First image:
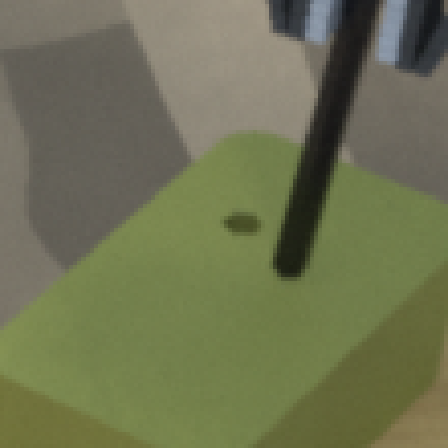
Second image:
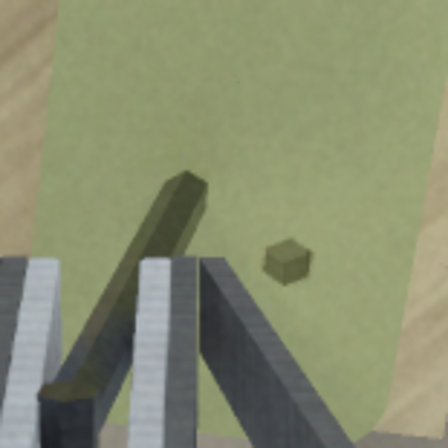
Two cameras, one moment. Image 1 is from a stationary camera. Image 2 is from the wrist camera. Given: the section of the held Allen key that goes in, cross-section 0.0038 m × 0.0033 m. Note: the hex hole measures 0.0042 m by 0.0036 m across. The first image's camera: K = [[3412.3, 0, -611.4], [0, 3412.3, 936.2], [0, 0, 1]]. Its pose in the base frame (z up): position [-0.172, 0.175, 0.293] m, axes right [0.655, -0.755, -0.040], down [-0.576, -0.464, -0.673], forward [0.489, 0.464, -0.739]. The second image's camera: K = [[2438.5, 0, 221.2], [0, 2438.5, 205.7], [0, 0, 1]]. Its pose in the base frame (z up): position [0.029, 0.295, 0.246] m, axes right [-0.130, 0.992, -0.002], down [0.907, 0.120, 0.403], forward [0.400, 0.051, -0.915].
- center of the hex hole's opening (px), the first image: x=242, y=222
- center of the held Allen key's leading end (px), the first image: x=288, y=267
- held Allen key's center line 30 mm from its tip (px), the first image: x=347, y=56
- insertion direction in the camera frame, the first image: [0.04, 0.67, 0.74]
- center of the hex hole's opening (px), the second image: x=287, y=263
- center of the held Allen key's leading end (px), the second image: x=186, y=192
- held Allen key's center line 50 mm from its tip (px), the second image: x=77, y=404
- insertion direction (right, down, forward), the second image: [0.00, -0.40, 0.92]
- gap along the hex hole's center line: 1.4 mm
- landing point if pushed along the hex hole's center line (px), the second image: x=186, y=186
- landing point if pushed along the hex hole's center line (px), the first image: x=286, y=278
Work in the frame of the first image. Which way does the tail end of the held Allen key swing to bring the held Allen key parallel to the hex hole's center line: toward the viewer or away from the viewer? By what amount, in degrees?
away, 11°
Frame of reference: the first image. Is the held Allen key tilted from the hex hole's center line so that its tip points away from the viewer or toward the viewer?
away
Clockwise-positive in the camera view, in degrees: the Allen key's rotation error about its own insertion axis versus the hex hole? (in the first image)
-7°
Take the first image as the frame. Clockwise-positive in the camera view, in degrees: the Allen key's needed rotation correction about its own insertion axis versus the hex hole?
7°
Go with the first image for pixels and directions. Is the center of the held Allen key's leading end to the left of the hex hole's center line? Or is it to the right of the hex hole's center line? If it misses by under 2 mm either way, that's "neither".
right
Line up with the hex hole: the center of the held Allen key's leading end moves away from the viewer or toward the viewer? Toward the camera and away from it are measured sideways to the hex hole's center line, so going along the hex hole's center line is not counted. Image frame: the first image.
away
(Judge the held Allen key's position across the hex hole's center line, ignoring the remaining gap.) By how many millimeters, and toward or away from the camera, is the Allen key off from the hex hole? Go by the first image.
8.8 mm toward the camera.
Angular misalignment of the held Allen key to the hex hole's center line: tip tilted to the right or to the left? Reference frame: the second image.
right
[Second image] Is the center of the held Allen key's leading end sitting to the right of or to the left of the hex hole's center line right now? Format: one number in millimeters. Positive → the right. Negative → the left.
-7.8
